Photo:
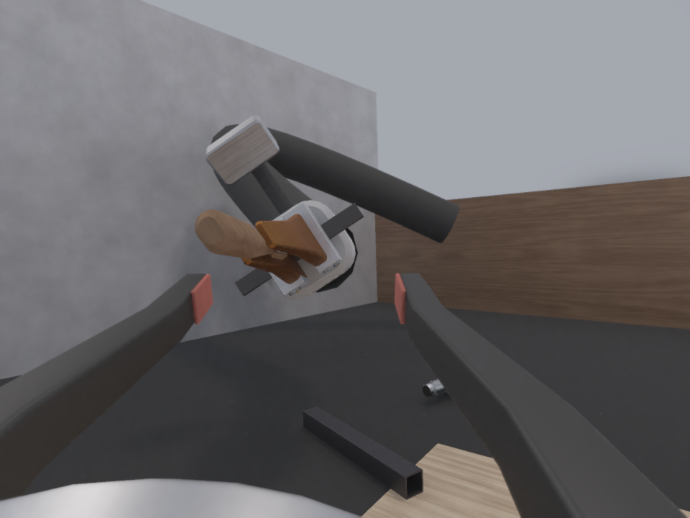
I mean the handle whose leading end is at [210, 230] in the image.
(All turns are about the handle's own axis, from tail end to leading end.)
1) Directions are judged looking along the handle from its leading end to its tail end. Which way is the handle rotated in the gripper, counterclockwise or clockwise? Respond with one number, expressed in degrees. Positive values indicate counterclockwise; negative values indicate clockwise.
+6
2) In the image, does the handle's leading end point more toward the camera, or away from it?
Toward
